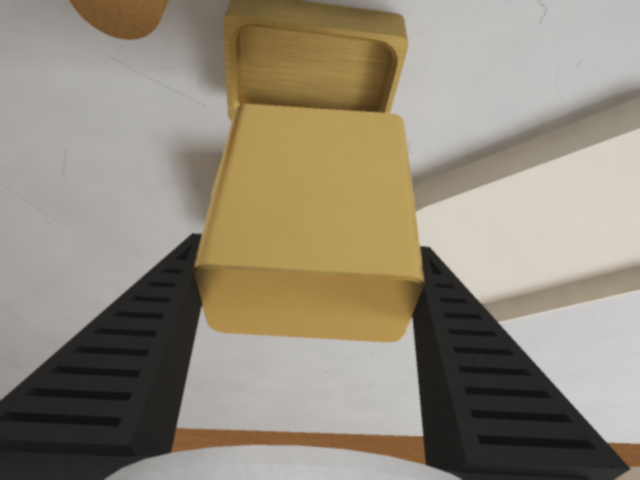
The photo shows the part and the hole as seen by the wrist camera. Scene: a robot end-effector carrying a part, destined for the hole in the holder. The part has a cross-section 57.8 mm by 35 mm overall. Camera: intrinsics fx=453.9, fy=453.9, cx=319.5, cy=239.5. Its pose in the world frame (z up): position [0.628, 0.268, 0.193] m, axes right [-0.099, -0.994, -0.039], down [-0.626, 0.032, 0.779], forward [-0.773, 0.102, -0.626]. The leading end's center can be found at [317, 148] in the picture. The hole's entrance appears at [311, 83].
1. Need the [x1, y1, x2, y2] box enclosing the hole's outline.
[234, 26, 397, 131]
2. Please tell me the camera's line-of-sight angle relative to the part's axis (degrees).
39.9°
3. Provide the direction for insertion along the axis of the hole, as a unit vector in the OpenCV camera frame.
[0.04, -0.78, 0.63]
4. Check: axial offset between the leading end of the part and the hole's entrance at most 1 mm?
no
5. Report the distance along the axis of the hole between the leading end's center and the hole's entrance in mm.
45.0 mm
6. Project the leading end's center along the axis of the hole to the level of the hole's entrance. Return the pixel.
[322, 79]
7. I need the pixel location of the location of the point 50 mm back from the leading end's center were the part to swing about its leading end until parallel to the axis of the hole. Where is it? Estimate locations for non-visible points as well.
[310, 260]
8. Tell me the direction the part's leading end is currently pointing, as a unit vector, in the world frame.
[0.00, 0.00, -1.00]
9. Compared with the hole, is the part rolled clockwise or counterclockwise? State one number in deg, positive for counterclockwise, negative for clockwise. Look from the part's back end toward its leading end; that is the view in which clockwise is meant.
3.6
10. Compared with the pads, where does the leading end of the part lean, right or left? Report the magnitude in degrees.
right, 0.4°
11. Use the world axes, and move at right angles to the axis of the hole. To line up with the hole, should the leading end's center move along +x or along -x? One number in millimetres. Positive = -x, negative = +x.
1.8
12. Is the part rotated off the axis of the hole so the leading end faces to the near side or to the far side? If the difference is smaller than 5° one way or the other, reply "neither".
neither
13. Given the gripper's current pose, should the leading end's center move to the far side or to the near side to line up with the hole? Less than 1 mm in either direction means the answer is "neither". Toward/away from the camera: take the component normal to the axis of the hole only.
far side
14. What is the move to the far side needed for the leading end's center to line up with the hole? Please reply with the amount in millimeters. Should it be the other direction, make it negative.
2.6
